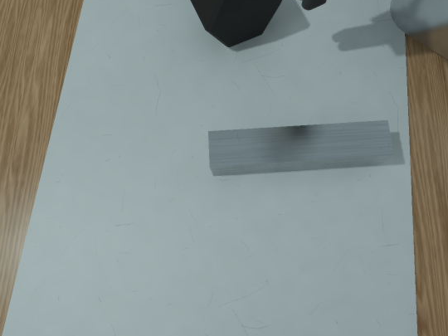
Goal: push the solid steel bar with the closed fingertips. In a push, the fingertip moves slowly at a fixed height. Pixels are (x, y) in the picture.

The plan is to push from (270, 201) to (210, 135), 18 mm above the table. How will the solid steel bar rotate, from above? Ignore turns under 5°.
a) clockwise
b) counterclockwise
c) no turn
a
